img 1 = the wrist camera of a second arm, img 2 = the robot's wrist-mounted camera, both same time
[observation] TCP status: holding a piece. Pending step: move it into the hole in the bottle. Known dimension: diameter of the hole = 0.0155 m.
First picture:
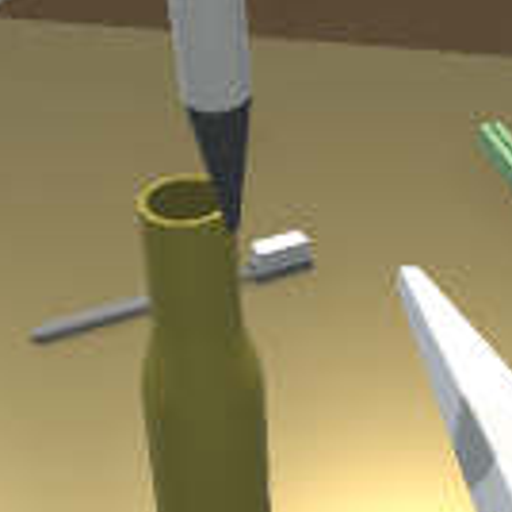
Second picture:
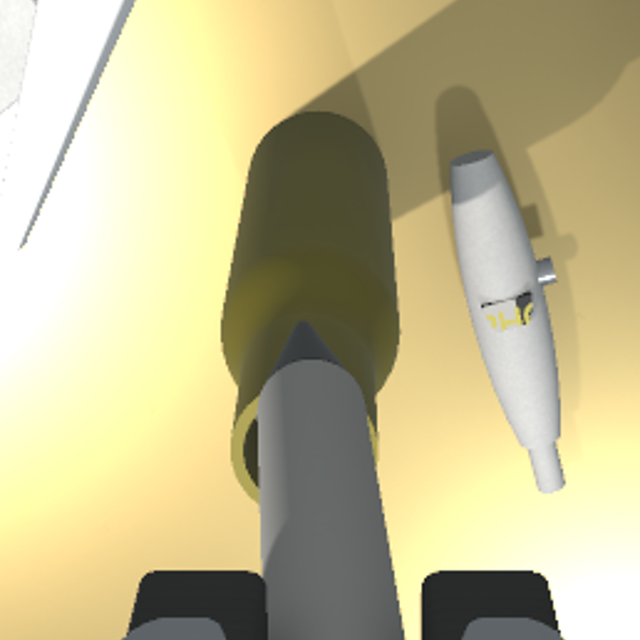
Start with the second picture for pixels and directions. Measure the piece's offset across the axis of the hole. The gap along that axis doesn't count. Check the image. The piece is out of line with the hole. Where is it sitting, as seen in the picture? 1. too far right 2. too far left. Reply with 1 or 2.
2

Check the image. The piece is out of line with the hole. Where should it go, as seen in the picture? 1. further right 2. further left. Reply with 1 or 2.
1

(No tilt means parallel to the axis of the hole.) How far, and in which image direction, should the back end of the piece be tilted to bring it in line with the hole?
3.0° to the left

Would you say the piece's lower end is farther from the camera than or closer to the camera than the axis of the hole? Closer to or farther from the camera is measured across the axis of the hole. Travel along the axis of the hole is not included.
closer

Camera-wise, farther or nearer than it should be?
Nearer

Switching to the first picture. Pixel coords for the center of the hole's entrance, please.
(186, 198)

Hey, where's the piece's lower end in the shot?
(233, 229)

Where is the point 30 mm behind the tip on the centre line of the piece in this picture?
(215, 75)

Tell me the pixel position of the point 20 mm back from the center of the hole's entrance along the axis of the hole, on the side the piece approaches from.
(177, 103)

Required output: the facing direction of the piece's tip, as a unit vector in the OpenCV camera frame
[0.08, 0.84, 0.54]

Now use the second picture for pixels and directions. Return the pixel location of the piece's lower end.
(303, 329)

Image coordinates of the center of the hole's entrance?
(304, 452)

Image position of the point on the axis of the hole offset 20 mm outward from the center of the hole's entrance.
(301, 518)

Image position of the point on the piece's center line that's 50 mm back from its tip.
(320, 500)

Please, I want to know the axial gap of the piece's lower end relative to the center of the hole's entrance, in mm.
2 mm

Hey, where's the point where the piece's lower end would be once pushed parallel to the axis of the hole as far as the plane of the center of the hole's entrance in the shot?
(303, 325)

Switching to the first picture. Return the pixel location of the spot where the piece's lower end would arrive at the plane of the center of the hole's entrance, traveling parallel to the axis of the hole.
(233, 236)

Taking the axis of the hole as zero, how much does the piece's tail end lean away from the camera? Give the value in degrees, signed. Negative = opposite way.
-1.4
